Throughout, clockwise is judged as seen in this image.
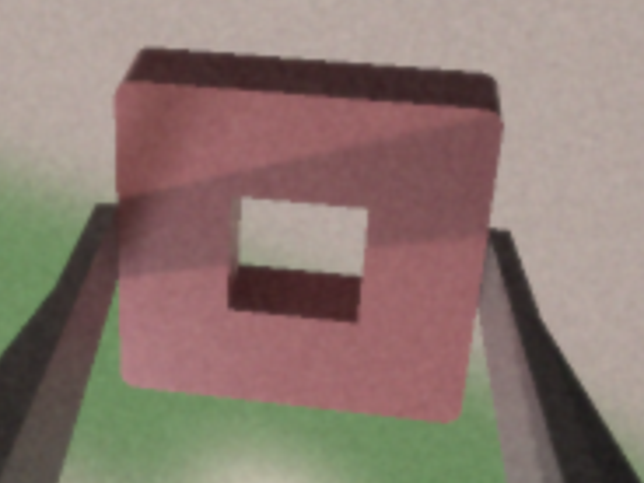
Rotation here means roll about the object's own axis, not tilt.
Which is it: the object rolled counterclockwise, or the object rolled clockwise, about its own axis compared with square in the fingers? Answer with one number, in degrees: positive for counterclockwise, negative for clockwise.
0.1

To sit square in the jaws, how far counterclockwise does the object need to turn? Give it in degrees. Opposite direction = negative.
-0.1
